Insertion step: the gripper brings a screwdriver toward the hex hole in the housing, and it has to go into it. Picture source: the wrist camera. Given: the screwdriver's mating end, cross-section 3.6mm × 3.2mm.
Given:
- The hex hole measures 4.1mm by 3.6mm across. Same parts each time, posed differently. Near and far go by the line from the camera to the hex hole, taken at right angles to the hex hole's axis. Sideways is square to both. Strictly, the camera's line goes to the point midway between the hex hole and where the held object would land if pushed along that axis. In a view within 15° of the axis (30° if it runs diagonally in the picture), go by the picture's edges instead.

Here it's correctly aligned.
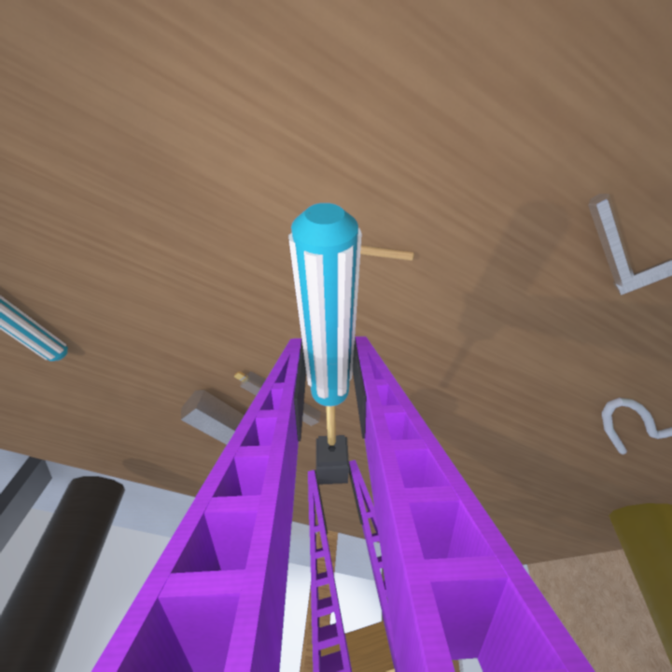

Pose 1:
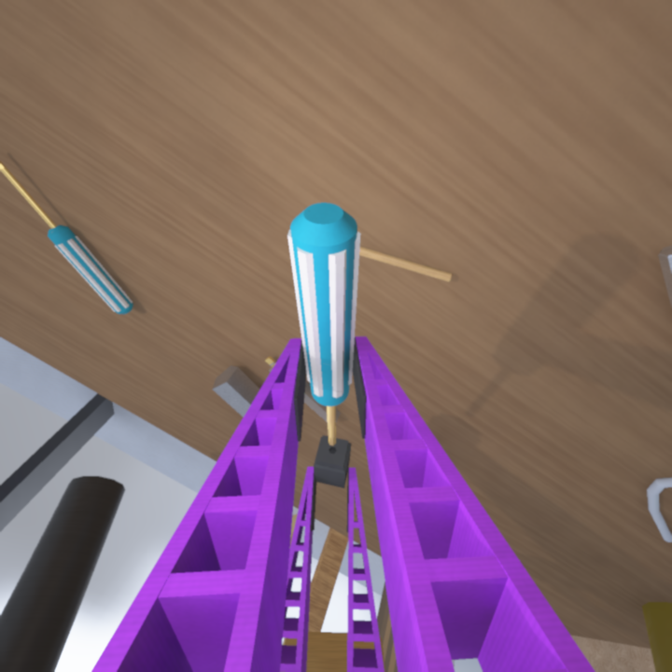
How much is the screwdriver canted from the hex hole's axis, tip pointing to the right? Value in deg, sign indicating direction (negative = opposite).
0

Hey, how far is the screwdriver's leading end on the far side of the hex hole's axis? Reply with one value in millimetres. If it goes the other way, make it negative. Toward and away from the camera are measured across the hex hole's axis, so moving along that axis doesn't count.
0
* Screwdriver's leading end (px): [332, 442]
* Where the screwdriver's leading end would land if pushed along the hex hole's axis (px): [332, 450]
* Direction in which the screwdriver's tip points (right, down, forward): [0.00, 0.63, 0.78]

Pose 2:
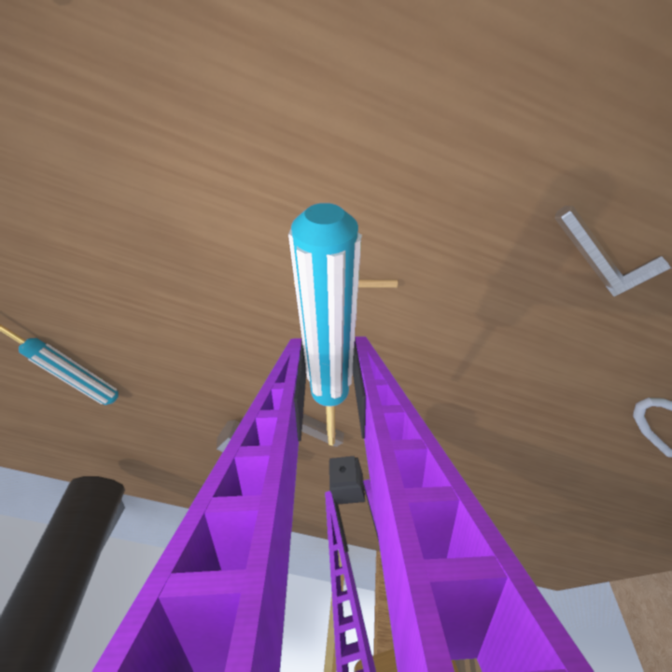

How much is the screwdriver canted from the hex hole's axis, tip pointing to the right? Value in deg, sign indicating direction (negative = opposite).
-7

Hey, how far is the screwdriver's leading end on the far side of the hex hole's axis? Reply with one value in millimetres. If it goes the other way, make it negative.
+4
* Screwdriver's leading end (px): [331, 442]
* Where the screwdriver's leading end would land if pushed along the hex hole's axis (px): [340, 462]
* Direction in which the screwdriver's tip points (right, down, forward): [-0.01, 0.63, 0.78]

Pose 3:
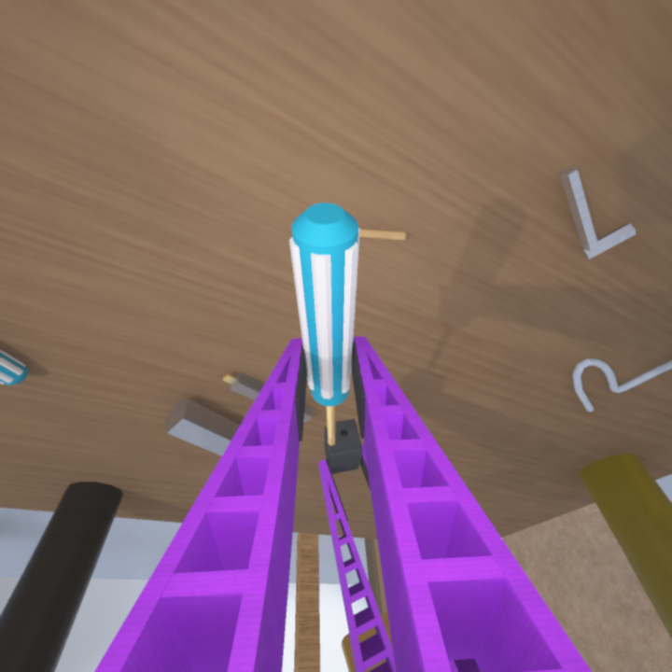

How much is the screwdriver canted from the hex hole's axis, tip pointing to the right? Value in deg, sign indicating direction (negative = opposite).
+2

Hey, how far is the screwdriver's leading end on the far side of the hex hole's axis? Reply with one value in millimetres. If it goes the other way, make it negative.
-6
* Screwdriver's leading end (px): [331, 442]
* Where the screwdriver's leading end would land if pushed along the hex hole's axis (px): [331, 443]
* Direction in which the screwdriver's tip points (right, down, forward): [-0.01, 0.63, 0.78]

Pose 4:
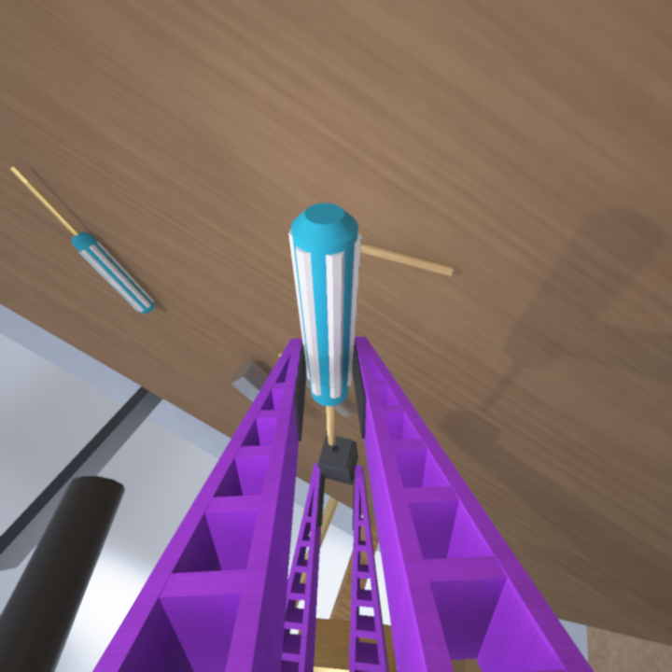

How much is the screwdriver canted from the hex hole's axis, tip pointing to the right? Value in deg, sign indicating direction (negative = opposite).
-6

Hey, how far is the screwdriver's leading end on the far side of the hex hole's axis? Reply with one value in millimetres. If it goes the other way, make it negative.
+1
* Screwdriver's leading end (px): [331, 442]
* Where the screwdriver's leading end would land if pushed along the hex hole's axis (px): [333, 448]
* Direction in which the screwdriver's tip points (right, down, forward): [-0.01, 0.63, 0.78]

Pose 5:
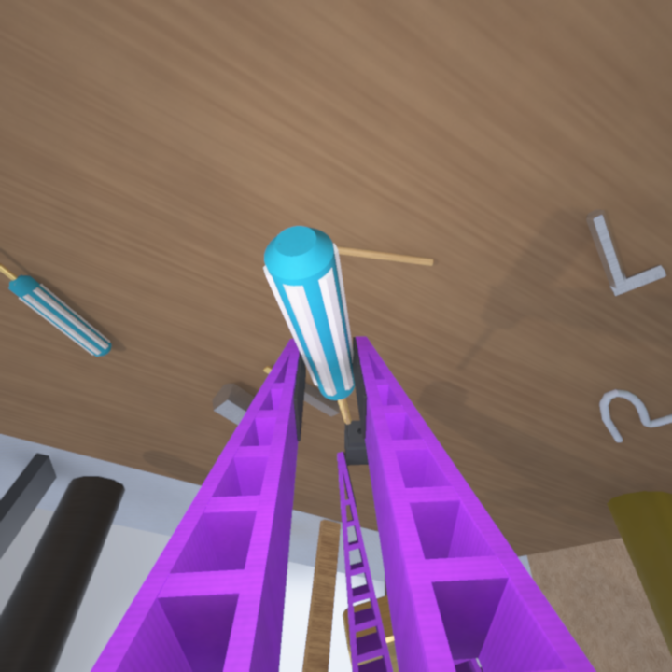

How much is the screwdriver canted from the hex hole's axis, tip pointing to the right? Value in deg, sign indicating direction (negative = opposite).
+5

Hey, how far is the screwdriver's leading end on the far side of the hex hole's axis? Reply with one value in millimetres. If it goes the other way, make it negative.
-6
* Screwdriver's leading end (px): [348, 421]
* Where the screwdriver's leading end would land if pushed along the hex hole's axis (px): [346, 440]
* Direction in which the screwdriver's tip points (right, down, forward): [0.10, 0.50, 0.86]
